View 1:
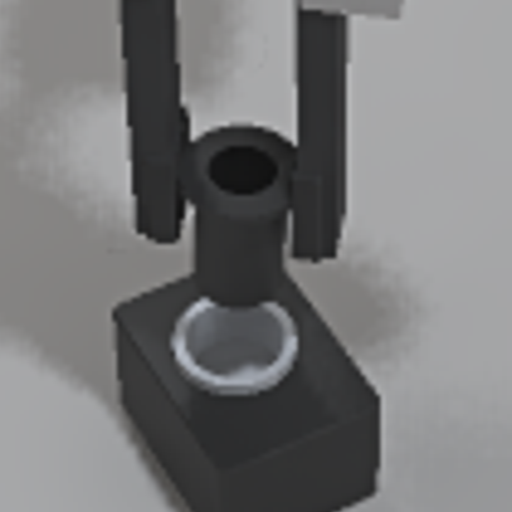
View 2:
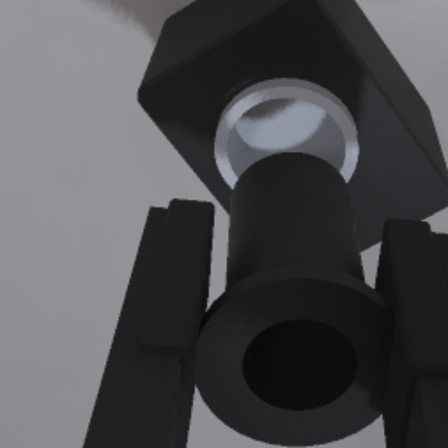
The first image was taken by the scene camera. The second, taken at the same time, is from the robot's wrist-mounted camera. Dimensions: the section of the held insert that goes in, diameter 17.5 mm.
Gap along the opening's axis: 16.5 mm
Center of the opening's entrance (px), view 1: (234, 338)
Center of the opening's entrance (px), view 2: (286, 150)

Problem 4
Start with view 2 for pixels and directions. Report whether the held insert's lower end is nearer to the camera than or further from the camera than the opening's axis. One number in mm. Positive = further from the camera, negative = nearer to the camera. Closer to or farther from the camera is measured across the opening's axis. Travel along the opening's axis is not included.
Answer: -1.9

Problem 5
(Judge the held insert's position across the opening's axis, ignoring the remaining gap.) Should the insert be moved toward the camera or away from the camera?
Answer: away from the camera
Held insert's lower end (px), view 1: (238, 275)
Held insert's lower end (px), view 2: (290, 204)
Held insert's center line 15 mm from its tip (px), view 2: (294, 278)

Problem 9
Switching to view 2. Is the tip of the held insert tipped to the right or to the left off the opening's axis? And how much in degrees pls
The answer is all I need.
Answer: 3° left

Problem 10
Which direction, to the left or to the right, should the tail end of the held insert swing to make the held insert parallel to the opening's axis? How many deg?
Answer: 3° left
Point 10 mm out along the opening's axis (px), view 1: (233, 304)
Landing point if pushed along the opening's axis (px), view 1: (240, 331)
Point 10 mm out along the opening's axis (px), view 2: (285, 187)
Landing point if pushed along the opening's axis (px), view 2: (291, 140)
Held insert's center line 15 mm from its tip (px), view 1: (240, 221)
